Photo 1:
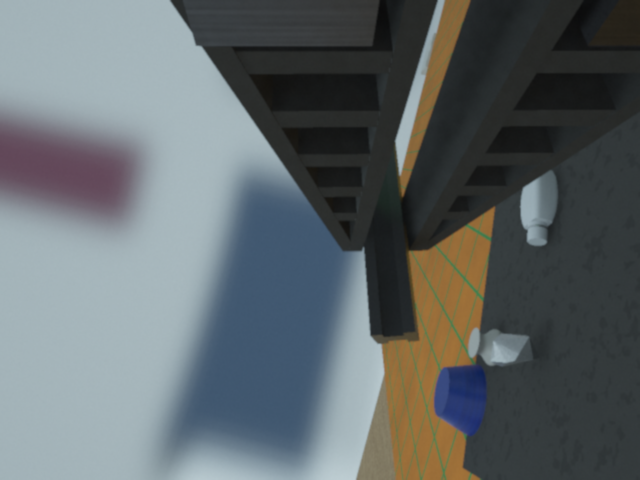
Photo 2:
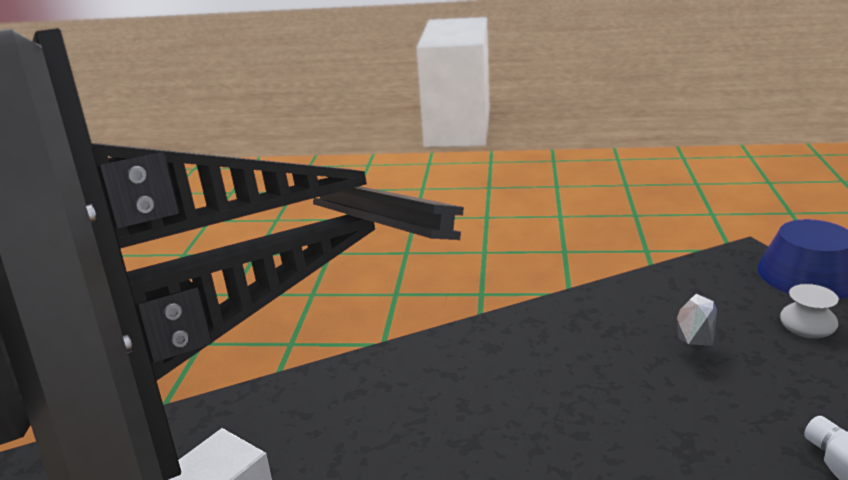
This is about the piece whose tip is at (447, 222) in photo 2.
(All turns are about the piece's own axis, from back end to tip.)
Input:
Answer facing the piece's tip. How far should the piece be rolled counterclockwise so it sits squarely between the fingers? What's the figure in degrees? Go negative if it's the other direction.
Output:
18
